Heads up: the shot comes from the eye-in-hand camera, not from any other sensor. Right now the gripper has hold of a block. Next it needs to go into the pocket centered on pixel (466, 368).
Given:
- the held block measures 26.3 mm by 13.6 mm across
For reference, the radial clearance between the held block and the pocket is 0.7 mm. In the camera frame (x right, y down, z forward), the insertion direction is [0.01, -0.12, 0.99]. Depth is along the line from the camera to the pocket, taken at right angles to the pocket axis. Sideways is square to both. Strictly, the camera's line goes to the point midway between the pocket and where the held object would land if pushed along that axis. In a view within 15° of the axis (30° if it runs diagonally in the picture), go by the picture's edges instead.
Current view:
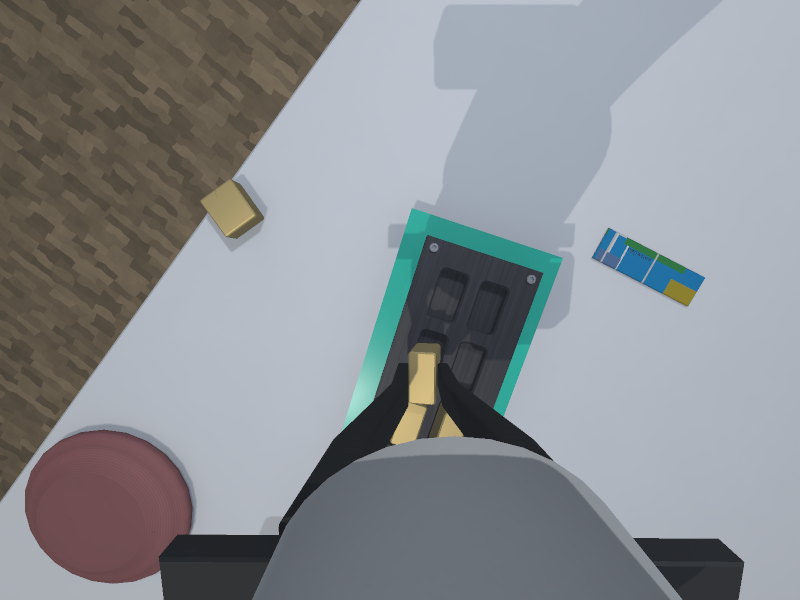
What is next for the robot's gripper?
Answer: Swing the block's back end 9.8 deg to the right and 5.0 deg away from the viewer, pivoting on its leading end. Roll it 17.6 deg clockwise, as seen from its back end. Shift the block 19.9 mm to the right and 11.7 mm away from the viewer. Then push it straight in.
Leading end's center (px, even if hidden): [427, 366]
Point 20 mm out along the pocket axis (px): [473, 379]
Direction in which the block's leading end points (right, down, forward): [0.19, -0.11, 0.98]
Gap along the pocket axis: 7.3 mm
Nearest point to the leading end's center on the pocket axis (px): [469, 372]
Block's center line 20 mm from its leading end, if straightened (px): [430, 378]
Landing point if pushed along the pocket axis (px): [427, 362]
